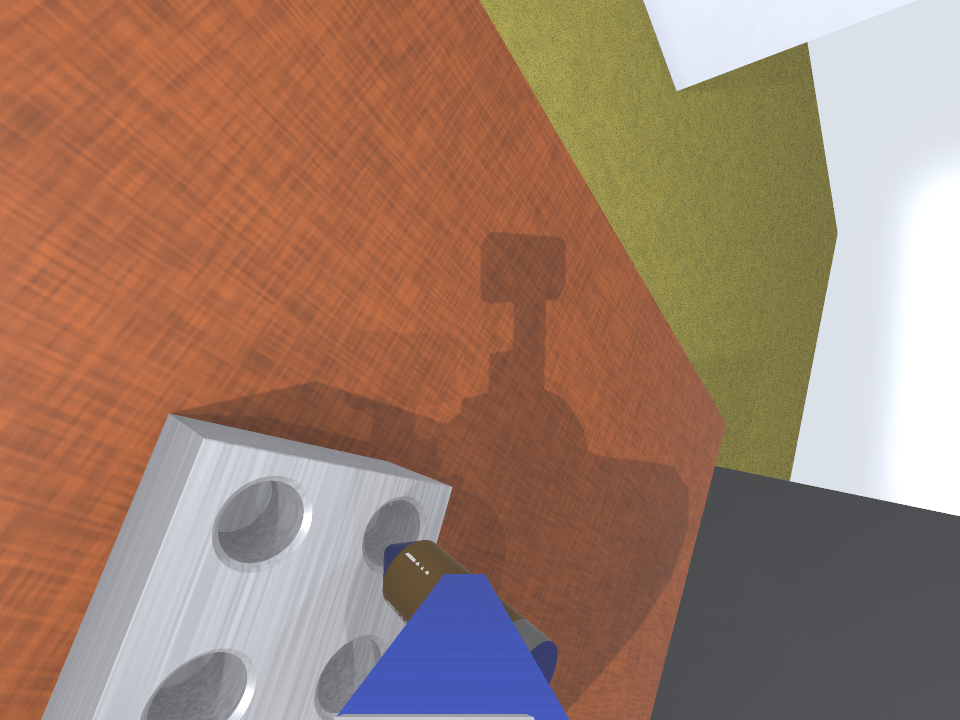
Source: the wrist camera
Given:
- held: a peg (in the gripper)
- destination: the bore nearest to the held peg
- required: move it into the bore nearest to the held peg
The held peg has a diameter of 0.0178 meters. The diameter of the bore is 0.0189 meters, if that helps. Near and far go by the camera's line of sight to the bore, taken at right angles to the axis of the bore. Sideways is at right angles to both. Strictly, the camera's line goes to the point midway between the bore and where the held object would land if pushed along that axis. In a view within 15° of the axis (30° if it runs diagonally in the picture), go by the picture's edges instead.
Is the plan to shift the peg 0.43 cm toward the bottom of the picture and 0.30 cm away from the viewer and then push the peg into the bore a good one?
No. That move goes the wrong way. Tilt the peg's back end 8° toward the top of the picture and 7° toward the viewer, pivoting on its tip. Move the peg 0.43 cm toward the top of the picture and 0.30 cm away from the viewer. Then guide it straight in.
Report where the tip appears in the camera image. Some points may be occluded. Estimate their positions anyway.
[390, 551]
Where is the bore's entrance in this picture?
[396, 534]
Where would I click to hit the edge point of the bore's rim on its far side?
[416, 547]
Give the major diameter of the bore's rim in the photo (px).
72 px
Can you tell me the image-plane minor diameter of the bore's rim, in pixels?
50 px
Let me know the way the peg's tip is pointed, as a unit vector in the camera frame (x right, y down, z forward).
[-0.68, -0.23, 0.70]
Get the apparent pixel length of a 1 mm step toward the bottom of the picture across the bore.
3.8
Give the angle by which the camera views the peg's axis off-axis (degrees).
48°
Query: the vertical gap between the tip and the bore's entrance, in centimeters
0.49 cm
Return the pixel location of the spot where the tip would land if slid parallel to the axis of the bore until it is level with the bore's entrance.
[380, 544]
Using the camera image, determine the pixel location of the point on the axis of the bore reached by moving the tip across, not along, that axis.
[406, 540]
